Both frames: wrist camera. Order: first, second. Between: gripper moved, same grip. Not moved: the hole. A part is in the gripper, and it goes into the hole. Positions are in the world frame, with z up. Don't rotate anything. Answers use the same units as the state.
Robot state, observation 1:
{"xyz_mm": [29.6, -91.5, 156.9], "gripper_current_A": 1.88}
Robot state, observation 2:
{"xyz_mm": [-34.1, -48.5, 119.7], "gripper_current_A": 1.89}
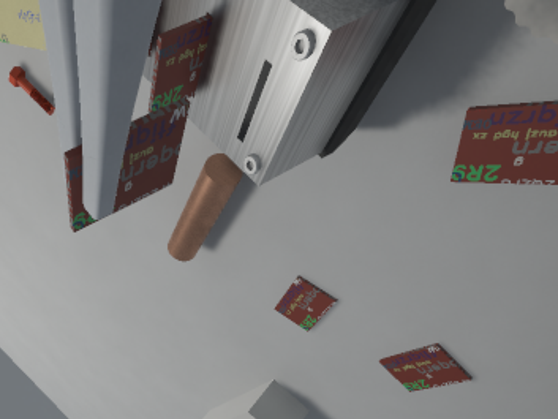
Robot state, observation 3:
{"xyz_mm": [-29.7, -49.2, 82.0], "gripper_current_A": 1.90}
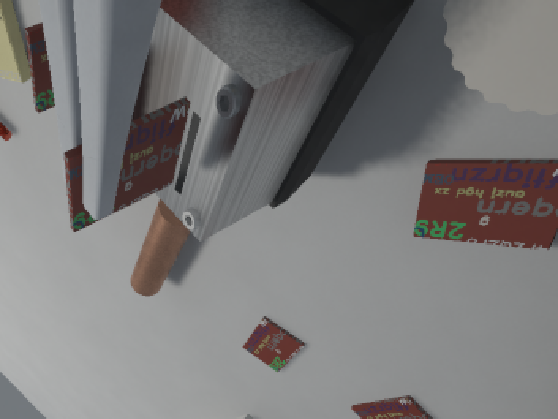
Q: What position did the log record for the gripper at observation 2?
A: [-34.1, -48.5, 119.7]

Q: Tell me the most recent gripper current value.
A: 1.90 A
